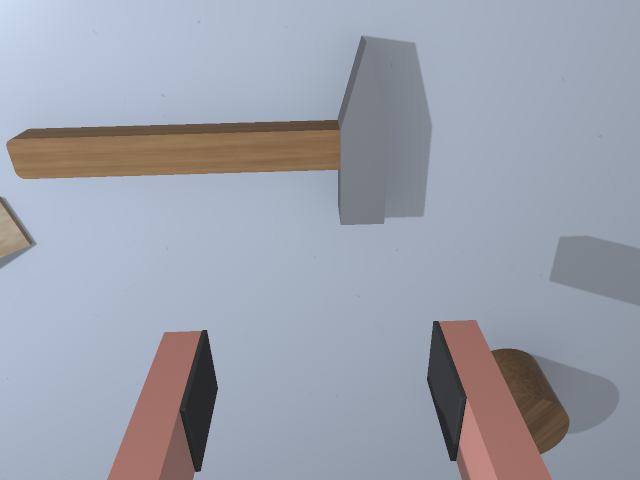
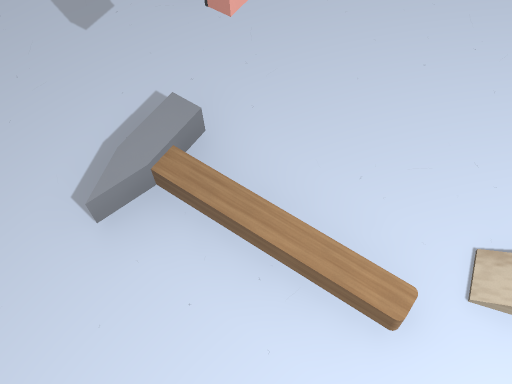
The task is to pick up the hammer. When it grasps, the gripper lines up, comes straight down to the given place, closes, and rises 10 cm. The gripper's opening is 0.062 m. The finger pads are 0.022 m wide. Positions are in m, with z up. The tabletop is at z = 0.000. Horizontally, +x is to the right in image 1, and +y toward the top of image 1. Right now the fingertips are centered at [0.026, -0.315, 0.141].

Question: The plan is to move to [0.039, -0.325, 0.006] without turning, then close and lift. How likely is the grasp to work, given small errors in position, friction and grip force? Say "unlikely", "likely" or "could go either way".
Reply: likely

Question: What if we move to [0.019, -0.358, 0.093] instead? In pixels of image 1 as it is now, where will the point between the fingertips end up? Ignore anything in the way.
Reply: [301, 353]

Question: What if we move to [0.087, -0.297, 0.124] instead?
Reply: [525, 267]
